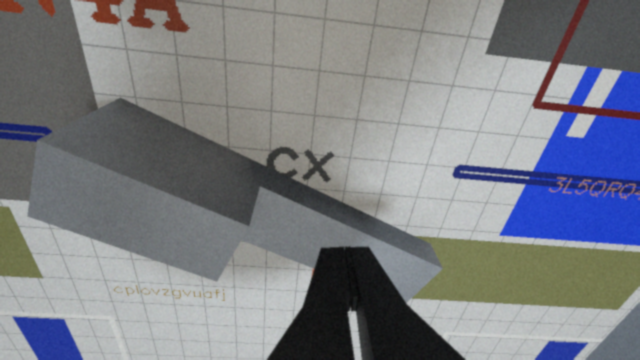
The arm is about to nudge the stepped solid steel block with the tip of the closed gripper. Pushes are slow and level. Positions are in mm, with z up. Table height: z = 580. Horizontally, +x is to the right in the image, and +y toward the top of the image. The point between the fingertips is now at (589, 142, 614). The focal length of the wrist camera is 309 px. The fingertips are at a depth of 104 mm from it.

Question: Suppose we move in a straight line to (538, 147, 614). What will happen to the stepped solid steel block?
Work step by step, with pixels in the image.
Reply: The push goes from (344, 253) to (189, 243).
In the image, it goes mostly left.
The center of mass is at (244, 210). Projected to the push's height, it's at (233, 245).
The push's line passes through the center of mass.
Pushing left, through the center of mass, slides it with almost no turn.
Answer: It slides along with almost no turn.

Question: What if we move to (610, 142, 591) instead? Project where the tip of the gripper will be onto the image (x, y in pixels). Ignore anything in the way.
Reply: (393, 211)
